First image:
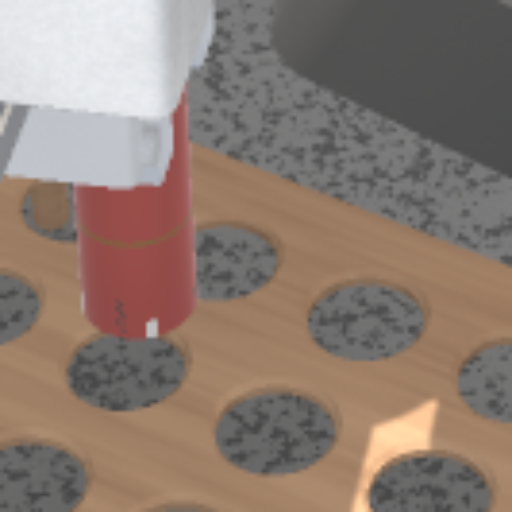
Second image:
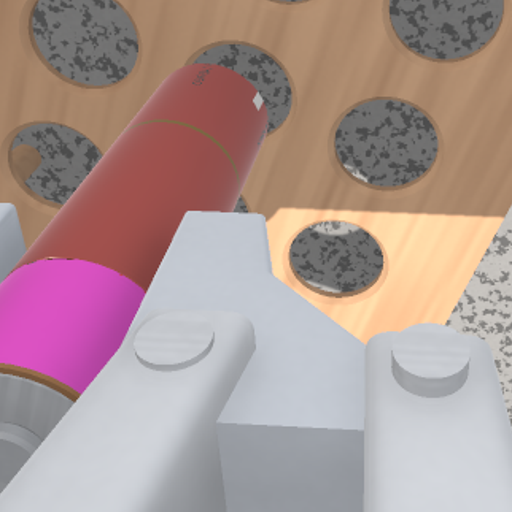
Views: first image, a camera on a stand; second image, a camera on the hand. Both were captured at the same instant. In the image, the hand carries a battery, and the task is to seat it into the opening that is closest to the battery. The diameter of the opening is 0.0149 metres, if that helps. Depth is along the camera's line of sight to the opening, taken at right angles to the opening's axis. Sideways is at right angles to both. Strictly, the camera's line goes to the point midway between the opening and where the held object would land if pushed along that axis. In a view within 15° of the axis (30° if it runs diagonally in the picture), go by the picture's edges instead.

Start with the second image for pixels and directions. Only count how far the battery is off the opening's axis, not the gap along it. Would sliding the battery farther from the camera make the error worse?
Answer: No

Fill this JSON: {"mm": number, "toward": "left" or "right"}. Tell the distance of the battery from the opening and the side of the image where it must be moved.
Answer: {"mm": 1.7, "toward": "right"}

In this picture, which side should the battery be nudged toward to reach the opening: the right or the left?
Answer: It should be nudged toward the right.

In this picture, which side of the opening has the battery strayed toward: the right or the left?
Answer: It has strayed toward the left.
